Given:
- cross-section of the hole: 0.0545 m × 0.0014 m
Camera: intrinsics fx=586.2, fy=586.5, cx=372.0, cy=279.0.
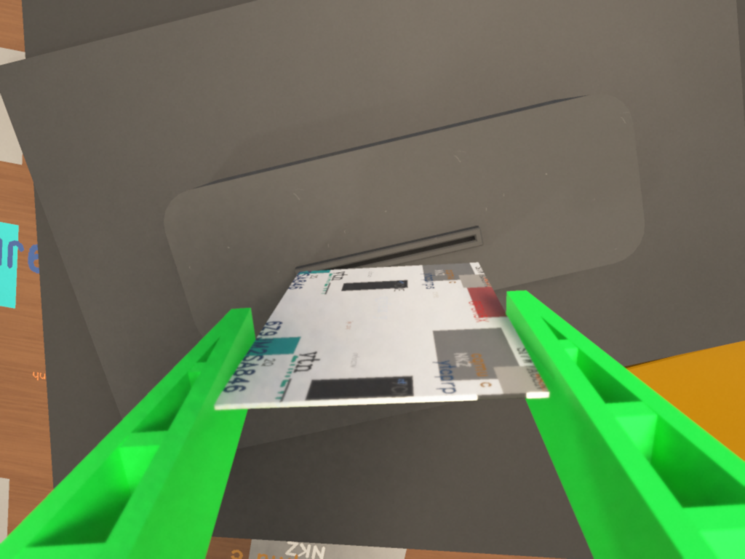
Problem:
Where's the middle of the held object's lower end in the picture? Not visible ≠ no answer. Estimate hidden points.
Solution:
(388, 268)
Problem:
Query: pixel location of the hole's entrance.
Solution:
(388, 257)
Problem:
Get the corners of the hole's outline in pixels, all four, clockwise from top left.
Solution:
(305, 274), (471, 236), (472, 241), (306, 278)
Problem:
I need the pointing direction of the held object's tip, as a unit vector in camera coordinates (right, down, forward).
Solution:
[0.04, -0.27, 0.96]
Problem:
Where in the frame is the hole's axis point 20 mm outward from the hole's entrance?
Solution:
(391, 273)
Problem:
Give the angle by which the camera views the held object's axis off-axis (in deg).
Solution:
14
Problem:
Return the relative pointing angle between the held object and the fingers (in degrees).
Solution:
7
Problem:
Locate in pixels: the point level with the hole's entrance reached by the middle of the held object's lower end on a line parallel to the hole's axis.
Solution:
(387, 264)
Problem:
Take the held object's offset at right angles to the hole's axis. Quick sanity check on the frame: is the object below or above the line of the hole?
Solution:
Below
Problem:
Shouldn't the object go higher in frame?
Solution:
Yes
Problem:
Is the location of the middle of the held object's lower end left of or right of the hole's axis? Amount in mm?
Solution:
0.3 mm left
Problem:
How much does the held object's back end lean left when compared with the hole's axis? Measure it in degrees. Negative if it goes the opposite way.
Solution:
+3
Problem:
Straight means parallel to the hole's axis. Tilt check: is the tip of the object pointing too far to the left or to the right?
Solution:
right
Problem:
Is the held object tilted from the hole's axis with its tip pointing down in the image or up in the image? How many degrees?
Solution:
1° up
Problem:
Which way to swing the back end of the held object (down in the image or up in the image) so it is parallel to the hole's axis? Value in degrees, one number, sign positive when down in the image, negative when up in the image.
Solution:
-1
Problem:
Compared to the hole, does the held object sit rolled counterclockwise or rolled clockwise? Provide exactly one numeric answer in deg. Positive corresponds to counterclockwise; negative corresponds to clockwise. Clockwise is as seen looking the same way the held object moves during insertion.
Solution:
-9
